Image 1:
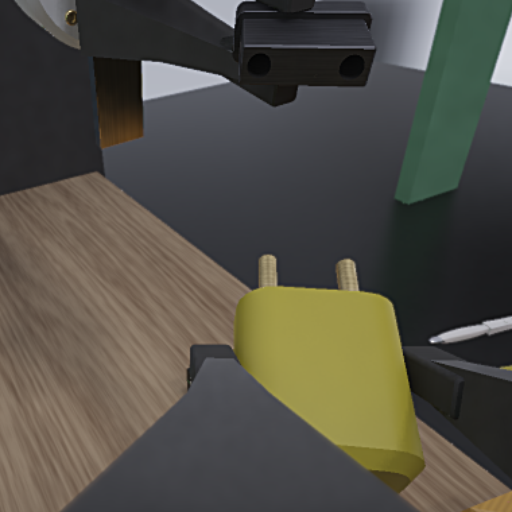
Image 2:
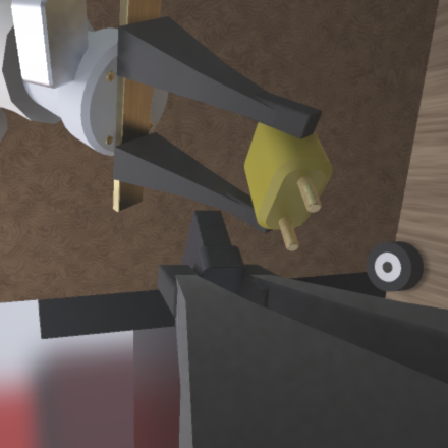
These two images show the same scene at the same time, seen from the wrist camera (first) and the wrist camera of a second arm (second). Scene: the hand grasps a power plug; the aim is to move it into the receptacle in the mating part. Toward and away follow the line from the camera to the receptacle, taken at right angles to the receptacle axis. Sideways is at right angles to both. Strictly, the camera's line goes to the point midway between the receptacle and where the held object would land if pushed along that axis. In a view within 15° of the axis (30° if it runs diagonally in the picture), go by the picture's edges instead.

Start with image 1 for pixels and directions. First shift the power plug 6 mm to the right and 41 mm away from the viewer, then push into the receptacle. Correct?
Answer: Not yet. That move goes the wrong way. Tilt the power plug's tail end 6 degrees toward the viewer, pivoting on its tip. Shift the power plug 6 mm to the right and 41 mm toward the viewer. Then slide it straight in.

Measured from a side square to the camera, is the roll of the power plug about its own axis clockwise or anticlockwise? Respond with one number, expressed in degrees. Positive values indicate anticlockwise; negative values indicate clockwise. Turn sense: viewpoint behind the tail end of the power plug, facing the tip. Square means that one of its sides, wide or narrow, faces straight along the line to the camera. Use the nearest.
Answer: -15
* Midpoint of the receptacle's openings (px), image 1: [304, 66]
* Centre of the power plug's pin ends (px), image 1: [305, 261]
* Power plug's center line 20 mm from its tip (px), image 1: [311, 324]
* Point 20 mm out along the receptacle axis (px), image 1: [312, 109]
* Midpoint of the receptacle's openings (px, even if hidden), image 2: [198, 241]
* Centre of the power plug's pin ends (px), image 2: [303, 229]
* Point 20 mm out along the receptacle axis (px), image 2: [188, 201]
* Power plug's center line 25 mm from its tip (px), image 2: [288, 186]
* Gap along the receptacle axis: 14 mm
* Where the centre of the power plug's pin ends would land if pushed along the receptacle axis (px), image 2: [317, 257]
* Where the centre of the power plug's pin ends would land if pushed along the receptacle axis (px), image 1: [301, 229]

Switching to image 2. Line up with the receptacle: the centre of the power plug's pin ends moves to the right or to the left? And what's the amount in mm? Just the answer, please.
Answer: 32 mm left

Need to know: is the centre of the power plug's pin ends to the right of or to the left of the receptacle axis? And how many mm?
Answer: 32 mm right

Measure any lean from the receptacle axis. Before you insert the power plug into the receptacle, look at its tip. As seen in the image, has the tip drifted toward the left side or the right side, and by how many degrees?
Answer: The left side, 5 degrees
